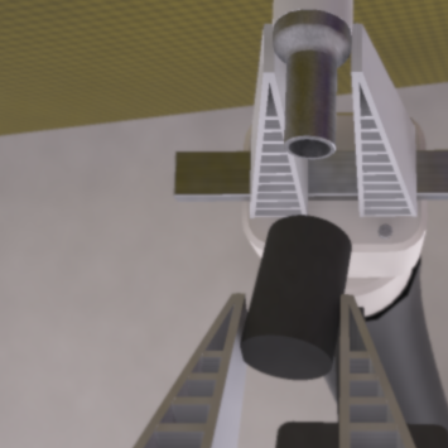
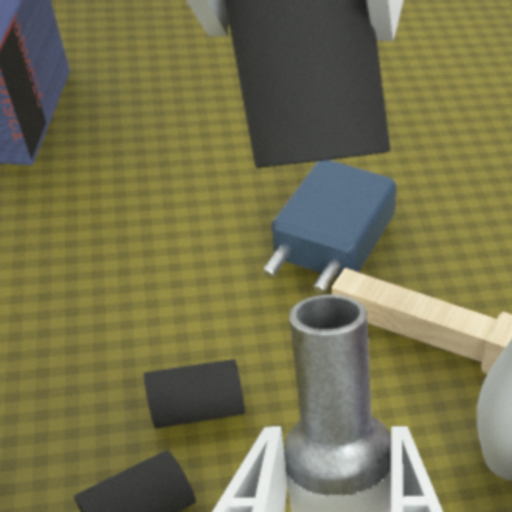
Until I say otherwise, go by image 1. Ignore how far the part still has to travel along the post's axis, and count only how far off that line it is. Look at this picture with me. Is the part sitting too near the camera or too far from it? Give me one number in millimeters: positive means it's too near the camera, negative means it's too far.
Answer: +1.8 mm

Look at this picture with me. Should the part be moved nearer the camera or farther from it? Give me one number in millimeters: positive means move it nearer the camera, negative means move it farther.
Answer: -1.8 mm

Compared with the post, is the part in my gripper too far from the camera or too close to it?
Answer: It's too close to the camera.

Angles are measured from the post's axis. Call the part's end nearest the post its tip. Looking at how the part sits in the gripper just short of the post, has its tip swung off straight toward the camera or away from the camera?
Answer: Its tip has swung 19° away from the camera.

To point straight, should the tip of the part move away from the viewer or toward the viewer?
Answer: toward

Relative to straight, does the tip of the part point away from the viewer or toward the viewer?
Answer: away

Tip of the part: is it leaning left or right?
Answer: Right.
